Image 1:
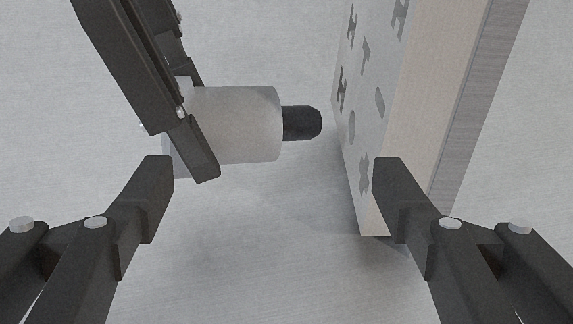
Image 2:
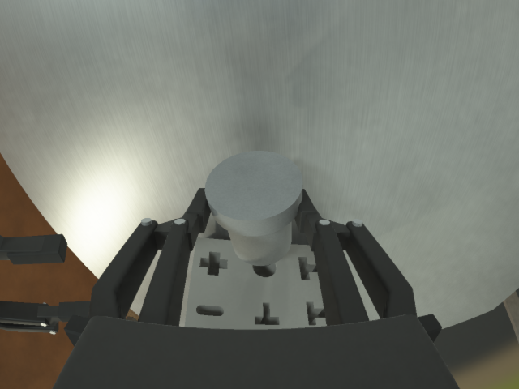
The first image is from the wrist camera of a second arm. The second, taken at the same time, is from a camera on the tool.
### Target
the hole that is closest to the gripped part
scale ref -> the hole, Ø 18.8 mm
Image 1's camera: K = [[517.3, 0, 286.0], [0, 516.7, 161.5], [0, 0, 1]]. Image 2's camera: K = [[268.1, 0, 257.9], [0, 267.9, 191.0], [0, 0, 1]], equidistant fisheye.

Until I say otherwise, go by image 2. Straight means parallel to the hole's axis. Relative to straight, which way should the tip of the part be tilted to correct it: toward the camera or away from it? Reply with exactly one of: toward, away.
toward

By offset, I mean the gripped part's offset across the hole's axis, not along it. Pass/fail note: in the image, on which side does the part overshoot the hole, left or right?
Left

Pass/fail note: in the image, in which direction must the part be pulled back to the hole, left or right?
Right

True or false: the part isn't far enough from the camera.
True

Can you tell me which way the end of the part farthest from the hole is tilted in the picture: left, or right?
Left

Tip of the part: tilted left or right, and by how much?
Right by 12°

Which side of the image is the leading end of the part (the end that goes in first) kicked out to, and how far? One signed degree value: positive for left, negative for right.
-12°
